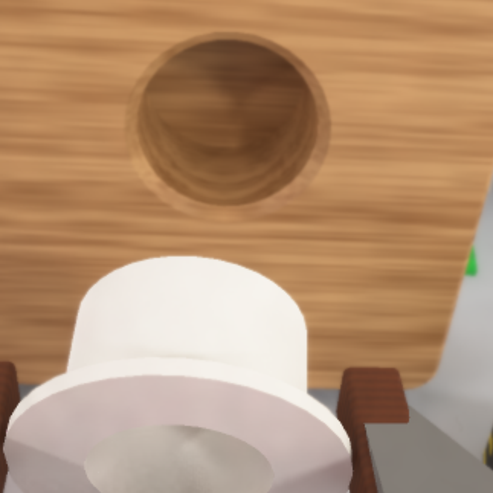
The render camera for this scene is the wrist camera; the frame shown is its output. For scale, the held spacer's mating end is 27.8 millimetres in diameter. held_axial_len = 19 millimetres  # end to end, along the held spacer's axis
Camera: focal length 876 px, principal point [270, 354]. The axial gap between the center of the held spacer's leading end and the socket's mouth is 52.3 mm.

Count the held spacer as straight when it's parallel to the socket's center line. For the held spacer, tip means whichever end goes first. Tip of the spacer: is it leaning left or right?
Right.

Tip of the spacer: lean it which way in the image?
Left

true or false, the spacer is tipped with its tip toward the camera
true

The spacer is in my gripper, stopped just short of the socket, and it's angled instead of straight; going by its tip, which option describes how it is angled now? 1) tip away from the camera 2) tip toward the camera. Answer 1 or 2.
2
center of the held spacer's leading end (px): [192, 334]
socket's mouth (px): [228, 134]
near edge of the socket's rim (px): [227, 44]
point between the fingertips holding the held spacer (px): [182, 387]
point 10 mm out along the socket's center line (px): [230, 164]
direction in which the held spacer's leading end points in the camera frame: [0.02, -0.80, 0.60]
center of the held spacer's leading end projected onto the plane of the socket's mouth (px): [193, 132]
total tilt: 12°
